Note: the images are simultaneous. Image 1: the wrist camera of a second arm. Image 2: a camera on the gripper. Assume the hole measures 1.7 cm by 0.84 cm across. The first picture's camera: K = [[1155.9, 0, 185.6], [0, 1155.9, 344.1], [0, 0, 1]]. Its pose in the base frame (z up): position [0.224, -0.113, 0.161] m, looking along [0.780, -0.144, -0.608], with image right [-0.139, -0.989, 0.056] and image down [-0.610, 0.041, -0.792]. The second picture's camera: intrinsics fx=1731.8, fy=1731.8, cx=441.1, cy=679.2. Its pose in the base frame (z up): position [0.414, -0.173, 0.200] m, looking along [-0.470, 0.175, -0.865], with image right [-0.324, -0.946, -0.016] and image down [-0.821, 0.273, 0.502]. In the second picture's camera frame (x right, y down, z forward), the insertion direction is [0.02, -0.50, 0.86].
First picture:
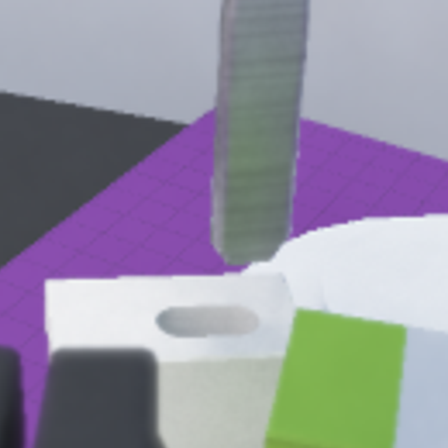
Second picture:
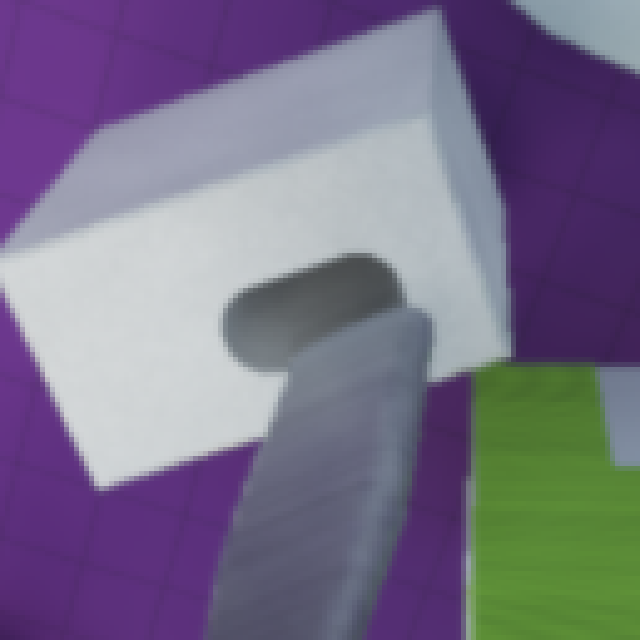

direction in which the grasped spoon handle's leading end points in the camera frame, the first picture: [-0.02, 0.80, 0.60]
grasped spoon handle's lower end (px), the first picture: (248, 259)
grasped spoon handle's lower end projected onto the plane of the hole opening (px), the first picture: (242, 318)
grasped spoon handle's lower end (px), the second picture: (365, 335)

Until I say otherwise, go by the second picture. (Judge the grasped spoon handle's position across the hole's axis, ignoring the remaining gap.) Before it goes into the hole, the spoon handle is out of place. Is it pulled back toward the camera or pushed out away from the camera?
Pulled back
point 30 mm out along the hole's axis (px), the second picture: (280, 444)
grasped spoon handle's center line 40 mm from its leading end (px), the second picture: (309, 544)

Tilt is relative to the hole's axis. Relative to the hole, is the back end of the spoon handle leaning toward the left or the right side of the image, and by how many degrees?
Toward the left side, 2.0 degrees

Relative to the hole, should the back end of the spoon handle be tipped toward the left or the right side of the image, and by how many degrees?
Toward the right side, 2.0 degrees
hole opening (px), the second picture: (312, 314)

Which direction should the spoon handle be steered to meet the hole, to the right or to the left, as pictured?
It should be steered to the left.

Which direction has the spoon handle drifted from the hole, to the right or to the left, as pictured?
It has drifted to the right.
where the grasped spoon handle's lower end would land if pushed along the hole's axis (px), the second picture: (372, 292)
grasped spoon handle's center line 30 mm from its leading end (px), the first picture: (260, 79)

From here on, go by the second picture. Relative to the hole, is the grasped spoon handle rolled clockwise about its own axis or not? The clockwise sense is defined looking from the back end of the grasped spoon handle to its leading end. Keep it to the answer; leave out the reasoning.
no
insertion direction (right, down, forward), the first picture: [-0.06, 0.79, 0.61]
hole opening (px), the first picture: (207, 320)
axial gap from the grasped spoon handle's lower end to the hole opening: 11.5 mm

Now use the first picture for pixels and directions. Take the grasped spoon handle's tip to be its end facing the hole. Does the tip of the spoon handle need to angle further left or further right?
Further left

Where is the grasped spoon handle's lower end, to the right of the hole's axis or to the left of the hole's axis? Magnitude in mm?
right, 5.6 mm

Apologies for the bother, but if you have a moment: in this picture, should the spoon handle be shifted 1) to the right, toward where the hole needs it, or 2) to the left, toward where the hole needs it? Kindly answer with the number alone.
2
